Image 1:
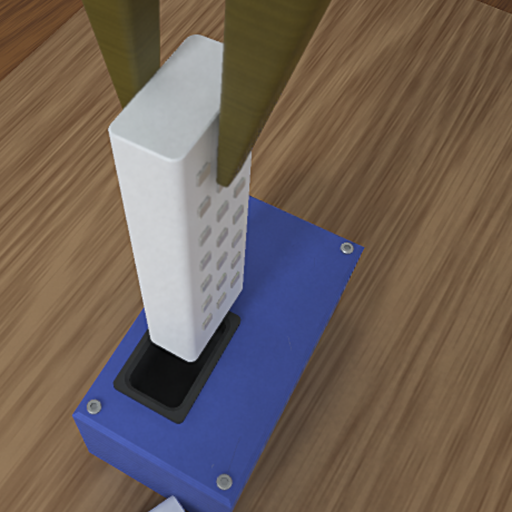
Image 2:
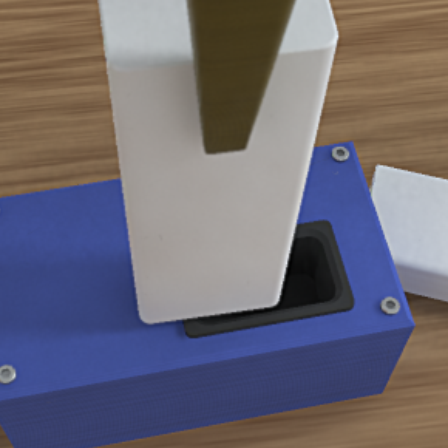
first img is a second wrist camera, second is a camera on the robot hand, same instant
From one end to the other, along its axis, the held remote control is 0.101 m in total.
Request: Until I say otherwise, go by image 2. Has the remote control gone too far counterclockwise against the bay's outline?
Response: No

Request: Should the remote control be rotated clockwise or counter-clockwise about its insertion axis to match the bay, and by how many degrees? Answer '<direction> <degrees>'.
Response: counter-clockwise 2.1

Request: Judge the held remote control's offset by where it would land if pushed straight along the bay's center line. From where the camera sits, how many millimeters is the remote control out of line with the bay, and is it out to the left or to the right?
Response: 14.0 mm, to the left

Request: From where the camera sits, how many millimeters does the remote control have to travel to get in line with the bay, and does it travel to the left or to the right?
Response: 14.0 mm, to the right

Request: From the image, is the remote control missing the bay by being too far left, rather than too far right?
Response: Yes

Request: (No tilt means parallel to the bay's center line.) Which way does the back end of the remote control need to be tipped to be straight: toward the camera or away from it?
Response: The back end needs to be tipped away from the camera.

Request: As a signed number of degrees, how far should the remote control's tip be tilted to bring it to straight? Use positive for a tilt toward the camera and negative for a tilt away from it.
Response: +3.2°

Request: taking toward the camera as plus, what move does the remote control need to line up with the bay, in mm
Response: -4.8 mm

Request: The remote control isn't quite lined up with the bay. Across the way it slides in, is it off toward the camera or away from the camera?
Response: toward
